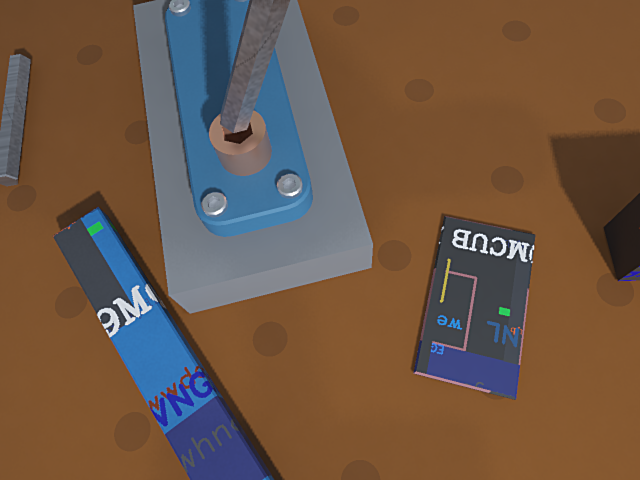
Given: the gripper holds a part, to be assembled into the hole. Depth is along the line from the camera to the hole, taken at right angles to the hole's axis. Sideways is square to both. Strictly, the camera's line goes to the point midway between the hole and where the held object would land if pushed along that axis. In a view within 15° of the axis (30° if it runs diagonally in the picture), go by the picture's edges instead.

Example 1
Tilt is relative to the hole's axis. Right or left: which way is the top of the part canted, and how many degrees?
Right, 24 degrees
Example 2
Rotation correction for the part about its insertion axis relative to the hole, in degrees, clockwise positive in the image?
-12
